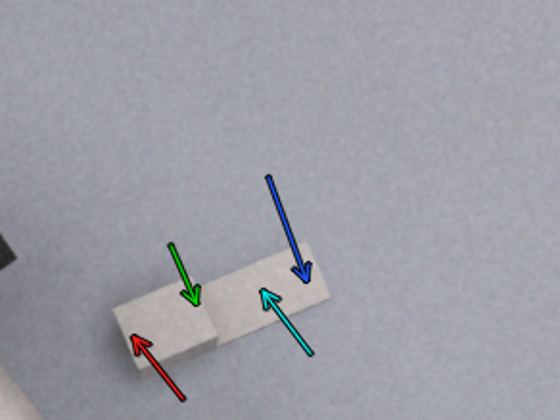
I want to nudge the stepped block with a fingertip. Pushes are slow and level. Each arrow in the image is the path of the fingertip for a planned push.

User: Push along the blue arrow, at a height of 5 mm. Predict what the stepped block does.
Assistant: It slides, and turns clockwise by about 20° (seen from above).
